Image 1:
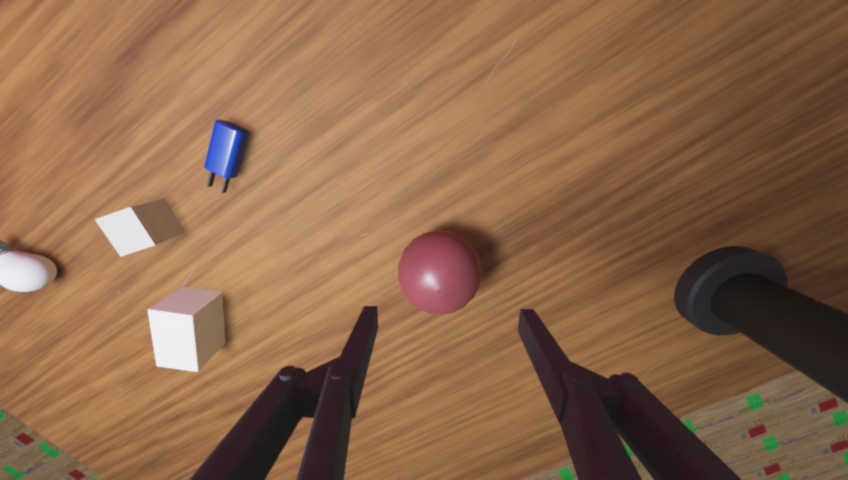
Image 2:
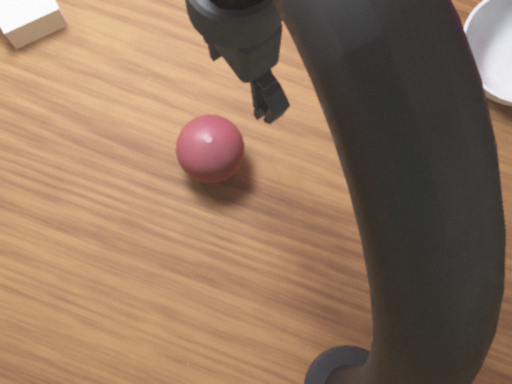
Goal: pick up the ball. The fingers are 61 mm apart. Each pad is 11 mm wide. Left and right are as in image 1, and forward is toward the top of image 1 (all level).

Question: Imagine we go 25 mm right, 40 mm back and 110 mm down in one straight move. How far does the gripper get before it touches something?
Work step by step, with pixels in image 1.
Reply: Path of the gripper's tip: (448, 318) to (470, 283)
Height above the table: 166 mm to 56 mm
After 105 mm, a finger hits the ball at (428, 292).
Answer: About 105 mm
